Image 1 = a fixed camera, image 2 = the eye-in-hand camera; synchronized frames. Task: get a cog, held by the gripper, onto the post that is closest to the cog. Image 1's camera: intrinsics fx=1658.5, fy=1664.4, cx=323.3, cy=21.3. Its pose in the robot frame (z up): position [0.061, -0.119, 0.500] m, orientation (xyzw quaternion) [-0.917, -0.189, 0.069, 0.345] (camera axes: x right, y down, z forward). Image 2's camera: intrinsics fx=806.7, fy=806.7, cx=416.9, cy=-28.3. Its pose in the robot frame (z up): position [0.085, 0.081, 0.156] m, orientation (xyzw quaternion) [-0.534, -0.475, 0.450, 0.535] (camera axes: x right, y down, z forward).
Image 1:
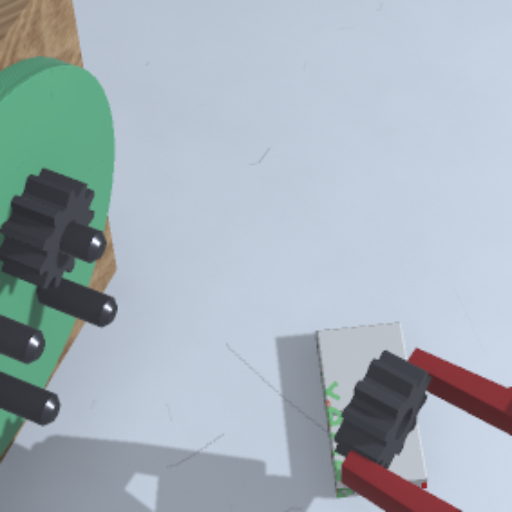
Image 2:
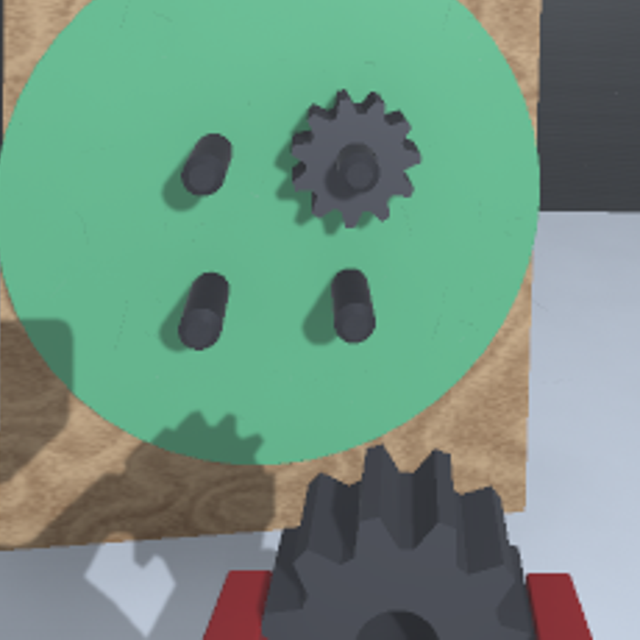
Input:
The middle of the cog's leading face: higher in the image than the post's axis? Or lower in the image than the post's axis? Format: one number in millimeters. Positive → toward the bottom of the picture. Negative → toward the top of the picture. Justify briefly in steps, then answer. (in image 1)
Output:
Leading end at [361, 401], post at [112, 314]
Gap along the axis ≈ 80.1 mm
Pushed straight on, it lands at [110, 303]
Its miss has a component of 9.5 px toward the top of the picture
Scale that way ≈ 3.45 px/mm
Offset = 9.5 / 3.45 = 2.8 mm
Final answer: -2.8
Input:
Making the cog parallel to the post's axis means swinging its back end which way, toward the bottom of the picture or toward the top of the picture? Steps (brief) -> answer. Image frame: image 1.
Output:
Leading end at [361, 401]
10 mm back along its center line: [392, 417]
If it were straight, that would be at [394, 413]
The difference has a component of 4.3 px toward the bottom of the picture
At about 3.65 px/mm, that's 4.3 / 3.65 = 1.2 mm
Its back end leans asin(1.2 / 10) = 7° that way, so its leading end points toward the top of the picture
Final answer: up
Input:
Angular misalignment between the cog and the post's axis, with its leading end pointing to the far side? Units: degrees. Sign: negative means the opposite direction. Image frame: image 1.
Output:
4
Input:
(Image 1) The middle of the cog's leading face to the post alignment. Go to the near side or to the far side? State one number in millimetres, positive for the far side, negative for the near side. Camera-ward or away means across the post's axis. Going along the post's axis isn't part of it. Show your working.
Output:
Image 1: leading end at [361, 401], post at [112, 314]
Image 2: leading end at [398, 562], post at [355, 326]
Let g be the gap along the axis, d the offset away from image 1's camera, and s the offset downward in image 1
s ≈ -2.7 mm
In image 1 it looks 74.3 mm out along the axis: 0.95 g + 0.31 d = 74.3
In image 2 it looks 28.9 mm out along the axis: 0.43 g + 0.86 d + 0.26 s = 28.9
Solving: g = 80.0 mm, d = -5.6 mm
Final answer: 5.6
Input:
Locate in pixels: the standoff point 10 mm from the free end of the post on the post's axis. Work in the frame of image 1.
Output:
[142, 326]
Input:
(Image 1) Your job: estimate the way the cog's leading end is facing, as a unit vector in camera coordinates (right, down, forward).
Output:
[-0.86, -0.39, 0.34]
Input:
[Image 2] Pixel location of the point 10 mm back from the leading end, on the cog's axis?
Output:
[397, 626]
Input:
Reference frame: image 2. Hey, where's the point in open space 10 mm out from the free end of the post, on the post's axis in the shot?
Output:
[358, 348]
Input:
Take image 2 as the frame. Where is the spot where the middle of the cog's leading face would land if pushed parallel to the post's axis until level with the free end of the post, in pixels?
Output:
[356, 300]
